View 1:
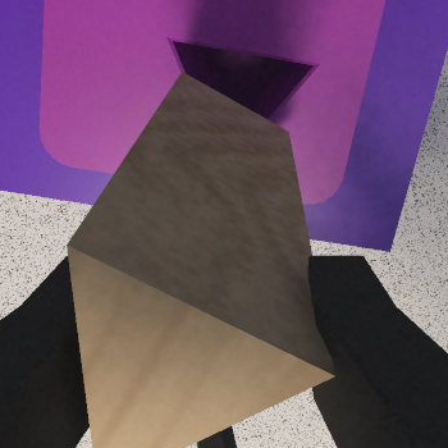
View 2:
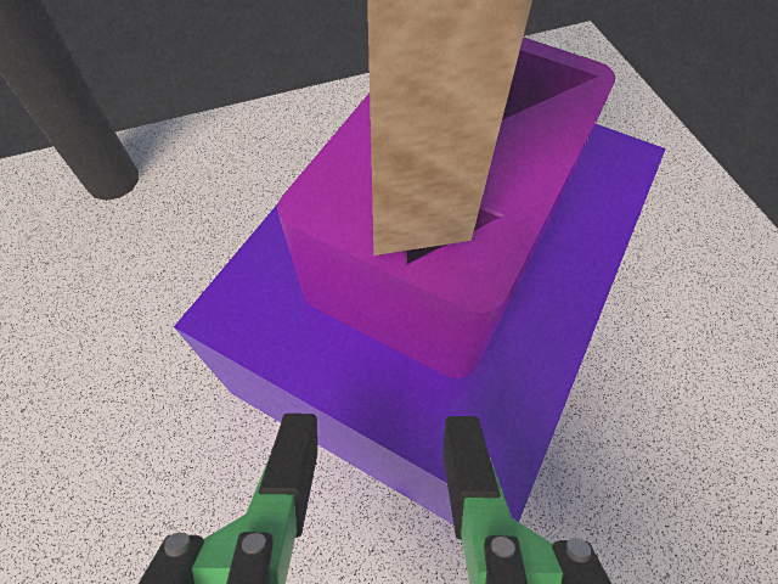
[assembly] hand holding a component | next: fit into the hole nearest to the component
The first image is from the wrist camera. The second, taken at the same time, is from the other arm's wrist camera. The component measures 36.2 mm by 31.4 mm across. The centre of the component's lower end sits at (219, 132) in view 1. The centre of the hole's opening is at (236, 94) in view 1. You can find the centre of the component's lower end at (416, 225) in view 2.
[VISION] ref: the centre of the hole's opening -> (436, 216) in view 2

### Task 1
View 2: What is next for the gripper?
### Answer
Roll the component 20° counterclockwise, as seen from its back end. Move the component 7.3 mm right and 9.0 mm away from the camera. Then slide it straight in.
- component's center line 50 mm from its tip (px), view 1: (207, 187)
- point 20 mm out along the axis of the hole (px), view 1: (234, 110)
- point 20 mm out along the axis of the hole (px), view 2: (441, 181)
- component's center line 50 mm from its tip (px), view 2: (426, 117)
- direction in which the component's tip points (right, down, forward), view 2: [-0.01, 0.51, 0.86]
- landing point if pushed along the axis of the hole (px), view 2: (416, 232)
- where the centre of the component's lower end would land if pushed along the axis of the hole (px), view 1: (220, 127)
